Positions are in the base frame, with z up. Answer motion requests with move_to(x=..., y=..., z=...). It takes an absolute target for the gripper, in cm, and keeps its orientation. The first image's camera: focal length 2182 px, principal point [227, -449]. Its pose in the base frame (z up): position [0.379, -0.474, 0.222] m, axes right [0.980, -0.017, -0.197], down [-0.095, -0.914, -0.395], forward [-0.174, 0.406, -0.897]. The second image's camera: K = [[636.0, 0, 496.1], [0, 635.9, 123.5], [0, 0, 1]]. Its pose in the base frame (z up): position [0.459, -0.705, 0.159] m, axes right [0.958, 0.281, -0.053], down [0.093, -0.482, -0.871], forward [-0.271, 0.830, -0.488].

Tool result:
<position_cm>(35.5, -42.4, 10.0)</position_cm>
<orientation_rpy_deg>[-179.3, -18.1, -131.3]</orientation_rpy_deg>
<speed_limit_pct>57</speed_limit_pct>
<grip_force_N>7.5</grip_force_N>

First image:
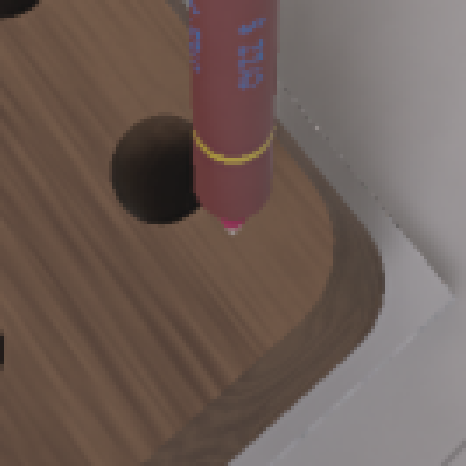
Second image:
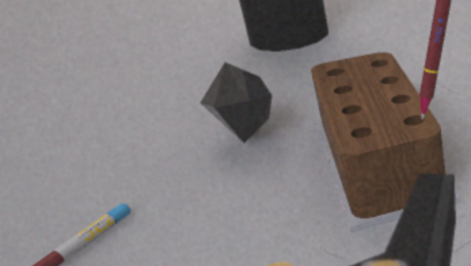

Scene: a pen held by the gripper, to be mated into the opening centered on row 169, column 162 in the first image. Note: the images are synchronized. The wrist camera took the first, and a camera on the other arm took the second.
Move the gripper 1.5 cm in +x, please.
move_to(x=37.0, y=-42.4, z=10.0)

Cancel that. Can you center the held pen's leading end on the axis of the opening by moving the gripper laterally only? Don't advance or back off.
move_to(x=34.7, y=-41.7, z=10.0)

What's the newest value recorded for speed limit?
57%
